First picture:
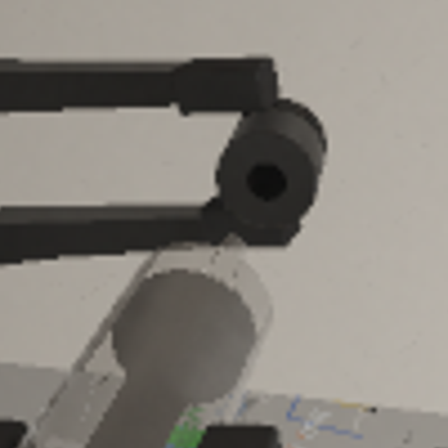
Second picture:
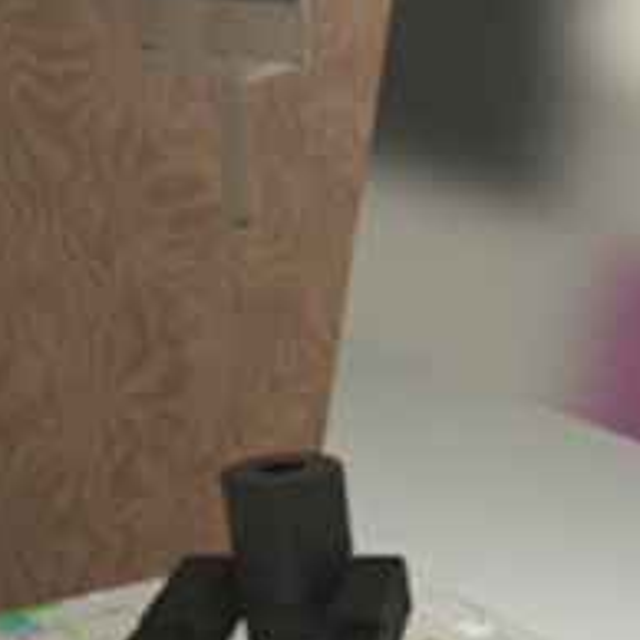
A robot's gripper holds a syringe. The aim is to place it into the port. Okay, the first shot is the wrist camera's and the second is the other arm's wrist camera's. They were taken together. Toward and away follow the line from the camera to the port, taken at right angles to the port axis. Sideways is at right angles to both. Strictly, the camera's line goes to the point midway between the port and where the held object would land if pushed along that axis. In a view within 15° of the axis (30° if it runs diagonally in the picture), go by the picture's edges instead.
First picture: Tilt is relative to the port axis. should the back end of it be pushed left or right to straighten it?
right
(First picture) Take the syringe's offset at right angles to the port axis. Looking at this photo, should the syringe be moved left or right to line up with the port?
It should be moved right.
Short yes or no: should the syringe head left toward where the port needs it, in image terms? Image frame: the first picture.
No
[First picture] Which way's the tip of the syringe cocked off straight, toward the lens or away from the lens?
Toward
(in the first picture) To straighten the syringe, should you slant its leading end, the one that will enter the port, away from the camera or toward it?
away
